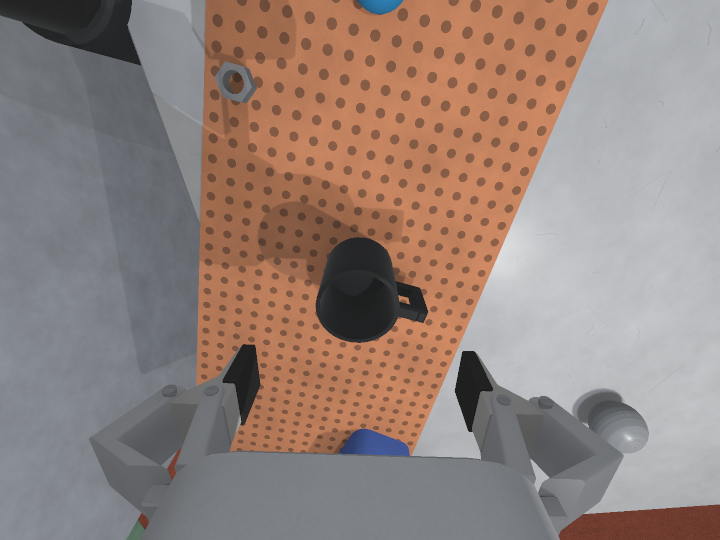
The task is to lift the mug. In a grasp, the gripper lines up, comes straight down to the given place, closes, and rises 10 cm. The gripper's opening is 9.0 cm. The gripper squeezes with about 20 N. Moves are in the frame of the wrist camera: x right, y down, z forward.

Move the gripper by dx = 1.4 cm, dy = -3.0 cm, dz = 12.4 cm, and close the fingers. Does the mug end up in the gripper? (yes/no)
no

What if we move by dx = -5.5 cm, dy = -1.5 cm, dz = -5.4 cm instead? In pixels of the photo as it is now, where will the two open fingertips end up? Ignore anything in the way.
(3, 368) and (320, 378)

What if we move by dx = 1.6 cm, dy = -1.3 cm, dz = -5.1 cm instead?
(260, 372) and (565, 381)

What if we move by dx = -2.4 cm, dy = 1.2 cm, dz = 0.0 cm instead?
(204, 392) and (403, 398)
